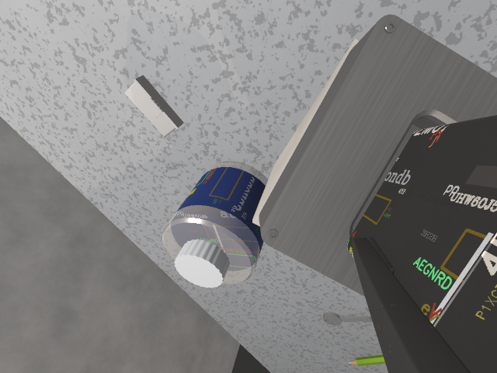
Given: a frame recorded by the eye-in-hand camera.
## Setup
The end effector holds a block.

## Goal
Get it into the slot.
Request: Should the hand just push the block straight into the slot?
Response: Not yet. Tilt the block's rear end 5° farther from the camera, pivoting on its leading end. Move the block 6 mm up in the image and 5 mm farther from the camera. Then guide it straight in.

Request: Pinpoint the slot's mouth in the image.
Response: (446, 209)

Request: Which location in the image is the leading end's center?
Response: (442, 223)

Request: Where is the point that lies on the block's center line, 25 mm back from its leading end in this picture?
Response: (490, 242)

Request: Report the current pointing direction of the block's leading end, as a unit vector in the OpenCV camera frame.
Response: [0.07, -0.10, 0.99]

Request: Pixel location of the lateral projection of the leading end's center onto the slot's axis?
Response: (458, 212)

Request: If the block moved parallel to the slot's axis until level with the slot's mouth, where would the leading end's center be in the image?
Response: (431, 219)

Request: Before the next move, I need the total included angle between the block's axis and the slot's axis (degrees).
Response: 5°
